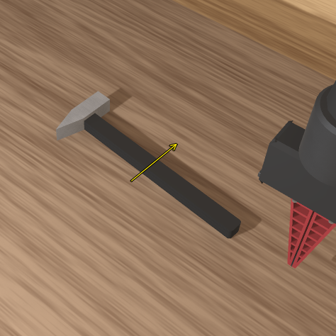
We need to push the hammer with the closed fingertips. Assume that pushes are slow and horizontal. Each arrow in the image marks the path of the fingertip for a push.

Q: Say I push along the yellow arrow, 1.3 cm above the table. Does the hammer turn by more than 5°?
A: Yes
